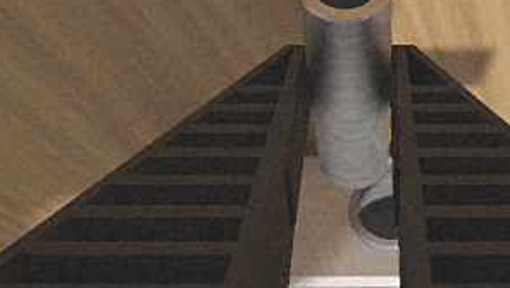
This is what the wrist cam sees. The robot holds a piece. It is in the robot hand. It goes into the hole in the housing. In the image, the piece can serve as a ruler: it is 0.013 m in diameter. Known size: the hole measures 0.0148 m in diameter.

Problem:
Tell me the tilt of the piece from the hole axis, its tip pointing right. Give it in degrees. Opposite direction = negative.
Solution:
0
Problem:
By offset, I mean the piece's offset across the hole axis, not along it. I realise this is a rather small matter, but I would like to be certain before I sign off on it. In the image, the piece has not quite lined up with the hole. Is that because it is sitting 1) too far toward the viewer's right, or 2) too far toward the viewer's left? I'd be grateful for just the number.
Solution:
2
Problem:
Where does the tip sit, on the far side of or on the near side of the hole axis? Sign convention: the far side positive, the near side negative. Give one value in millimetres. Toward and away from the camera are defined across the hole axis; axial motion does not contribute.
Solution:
-2.4
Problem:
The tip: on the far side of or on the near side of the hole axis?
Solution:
near side
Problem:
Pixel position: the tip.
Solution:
[353, 158]
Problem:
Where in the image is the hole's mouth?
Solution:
[390, 208]
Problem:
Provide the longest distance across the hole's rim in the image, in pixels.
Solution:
68
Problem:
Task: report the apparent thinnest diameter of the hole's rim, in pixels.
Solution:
61
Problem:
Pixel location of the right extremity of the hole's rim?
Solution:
[424, 208]
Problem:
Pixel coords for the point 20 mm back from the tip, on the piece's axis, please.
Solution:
[350, 97]
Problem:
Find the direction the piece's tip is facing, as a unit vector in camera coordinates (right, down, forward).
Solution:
[0.00, 0.58, 0.81]
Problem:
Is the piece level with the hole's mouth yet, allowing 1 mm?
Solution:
no
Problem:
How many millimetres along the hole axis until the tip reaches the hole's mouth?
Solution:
25.5 mm
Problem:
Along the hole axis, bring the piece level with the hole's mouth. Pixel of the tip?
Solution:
[356, 218]
